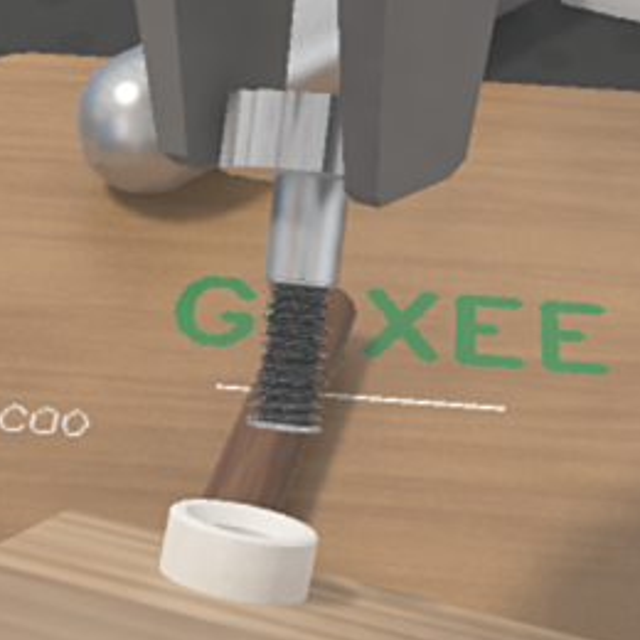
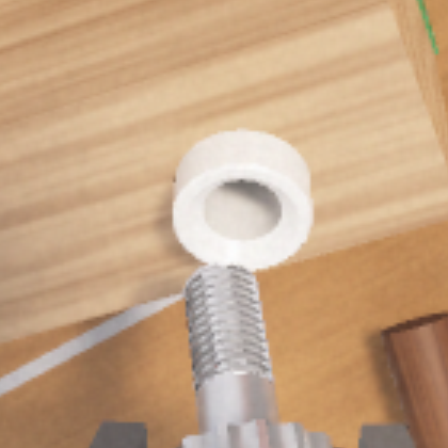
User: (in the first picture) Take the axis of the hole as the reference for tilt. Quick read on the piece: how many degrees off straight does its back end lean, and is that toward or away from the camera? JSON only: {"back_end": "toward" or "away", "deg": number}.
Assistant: {"back_end": "away", "deg": 6}
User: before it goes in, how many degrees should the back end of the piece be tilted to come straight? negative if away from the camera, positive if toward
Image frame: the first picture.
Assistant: +6°
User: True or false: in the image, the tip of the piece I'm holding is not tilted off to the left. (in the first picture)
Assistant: True
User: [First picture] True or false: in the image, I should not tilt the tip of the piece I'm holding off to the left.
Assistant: False
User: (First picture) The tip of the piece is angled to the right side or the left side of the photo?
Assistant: It is angled to the right side.
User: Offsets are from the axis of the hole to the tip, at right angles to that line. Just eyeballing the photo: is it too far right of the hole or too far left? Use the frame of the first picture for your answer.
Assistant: It's too far right.
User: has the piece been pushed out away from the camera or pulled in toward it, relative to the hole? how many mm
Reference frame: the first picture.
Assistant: pulled in toward the camera, 0.9 mm
